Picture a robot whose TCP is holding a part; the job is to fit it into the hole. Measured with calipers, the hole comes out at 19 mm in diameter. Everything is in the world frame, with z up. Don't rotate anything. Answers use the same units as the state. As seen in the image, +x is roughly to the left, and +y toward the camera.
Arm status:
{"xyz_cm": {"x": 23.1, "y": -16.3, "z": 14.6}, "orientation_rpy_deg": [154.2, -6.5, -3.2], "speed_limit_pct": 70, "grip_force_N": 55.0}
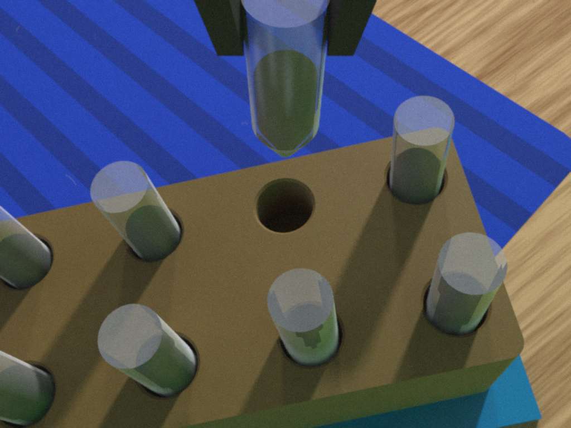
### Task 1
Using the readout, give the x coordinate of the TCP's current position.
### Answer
23.1
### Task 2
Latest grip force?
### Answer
55.0 N
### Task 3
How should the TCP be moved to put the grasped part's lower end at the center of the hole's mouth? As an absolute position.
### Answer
{"x": 23.6, "y": -16.7, "z": 10.6}
